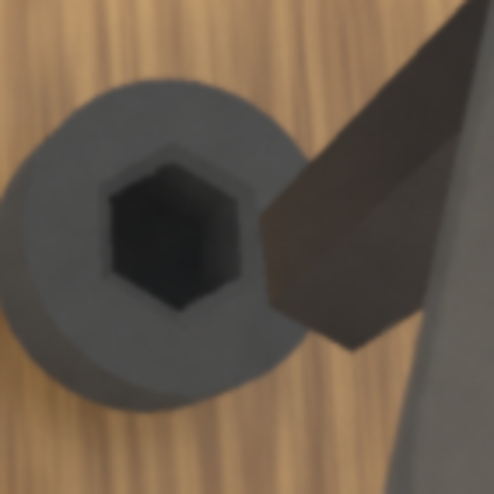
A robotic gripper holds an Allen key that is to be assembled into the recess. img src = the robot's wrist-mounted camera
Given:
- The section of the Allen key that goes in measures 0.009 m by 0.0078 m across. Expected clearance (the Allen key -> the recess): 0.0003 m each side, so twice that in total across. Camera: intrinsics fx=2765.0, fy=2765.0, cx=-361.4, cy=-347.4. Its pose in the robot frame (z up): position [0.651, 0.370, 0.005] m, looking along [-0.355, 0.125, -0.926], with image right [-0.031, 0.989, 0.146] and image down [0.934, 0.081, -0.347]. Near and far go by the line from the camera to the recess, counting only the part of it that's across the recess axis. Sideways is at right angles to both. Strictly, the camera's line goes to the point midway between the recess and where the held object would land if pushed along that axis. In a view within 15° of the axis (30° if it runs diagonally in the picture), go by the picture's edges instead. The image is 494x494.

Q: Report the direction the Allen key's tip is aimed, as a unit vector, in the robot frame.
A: [0.11, 0.09, -0.99]

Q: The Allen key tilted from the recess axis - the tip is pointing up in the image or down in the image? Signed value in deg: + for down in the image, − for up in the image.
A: 6

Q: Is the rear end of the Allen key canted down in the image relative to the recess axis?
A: no

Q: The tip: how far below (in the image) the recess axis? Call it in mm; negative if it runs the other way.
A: 6

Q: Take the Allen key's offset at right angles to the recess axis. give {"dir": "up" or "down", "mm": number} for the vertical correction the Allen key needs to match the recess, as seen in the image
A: {"dir": "up", "mm": 6}

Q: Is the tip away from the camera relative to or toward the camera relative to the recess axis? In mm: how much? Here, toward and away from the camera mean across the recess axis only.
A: toward, 5 mm

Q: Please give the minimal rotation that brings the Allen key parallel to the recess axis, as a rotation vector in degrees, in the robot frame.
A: [0, 6, 1]

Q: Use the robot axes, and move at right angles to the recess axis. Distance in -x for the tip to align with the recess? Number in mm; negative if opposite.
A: 8

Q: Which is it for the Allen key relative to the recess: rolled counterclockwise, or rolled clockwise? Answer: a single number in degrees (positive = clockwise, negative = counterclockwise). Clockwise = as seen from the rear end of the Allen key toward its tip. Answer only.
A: -1

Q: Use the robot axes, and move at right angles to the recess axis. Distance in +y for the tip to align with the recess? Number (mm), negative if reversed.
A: 2

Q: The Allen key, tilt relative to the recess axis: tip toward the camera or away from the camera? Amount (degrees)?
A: toward, 3°
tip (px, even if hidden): [338, 264]
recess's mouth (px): [178, 233]
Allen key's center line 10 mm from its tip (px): [400, 208]
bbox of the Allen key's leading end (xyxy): [268, 192, 408, 338]
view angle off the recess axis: 17°
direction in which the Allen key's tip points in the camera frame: [-0.06, 0.45, 0.89]
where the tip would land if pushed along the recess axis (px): [153, 355]
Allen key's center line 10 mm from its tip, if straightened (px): [402, 233]
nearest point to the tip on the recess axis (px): [366, 113]
